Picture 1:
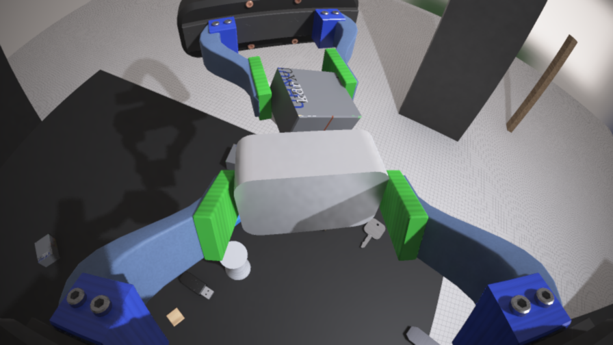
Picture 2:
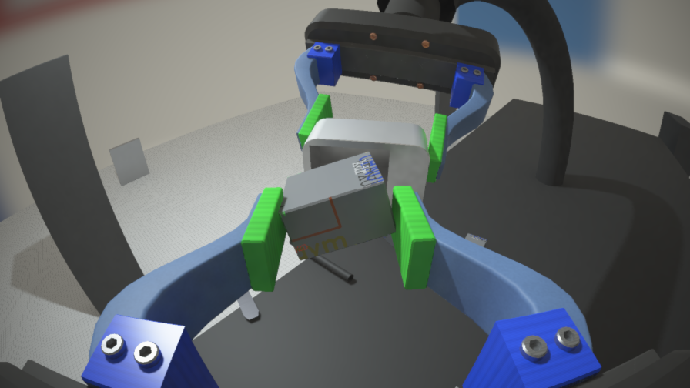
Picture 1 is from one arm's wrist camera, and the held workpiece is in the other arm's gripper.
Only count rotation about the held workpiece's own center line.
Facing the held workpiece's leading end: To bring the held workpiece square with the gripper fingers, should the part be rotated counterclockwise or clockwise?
Counterclockwise
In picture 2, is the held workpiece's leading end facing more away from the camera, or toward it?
Away
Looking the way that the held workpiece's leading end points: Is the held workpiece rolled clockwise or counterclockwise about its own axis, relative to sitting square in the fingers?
Counterclockwise
